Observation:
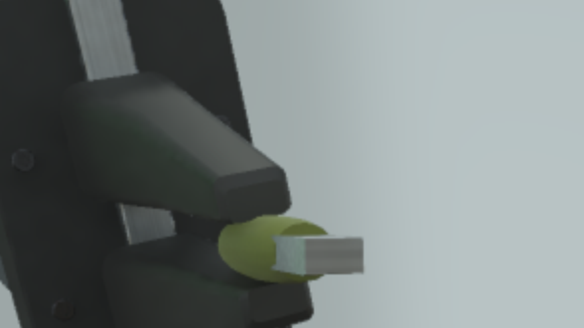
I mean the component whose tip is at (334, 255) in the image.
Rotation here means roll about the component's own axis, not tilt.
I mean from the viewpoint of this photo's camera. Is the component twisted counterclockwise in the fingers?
No
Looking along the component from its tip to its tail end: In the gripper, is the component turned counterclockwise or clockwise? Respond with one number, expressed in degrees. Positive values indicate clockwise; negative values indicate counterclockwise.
+11
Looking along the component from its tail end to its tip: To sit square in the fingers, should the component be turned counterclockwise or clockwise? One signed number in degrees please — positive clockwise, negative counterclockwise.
+11
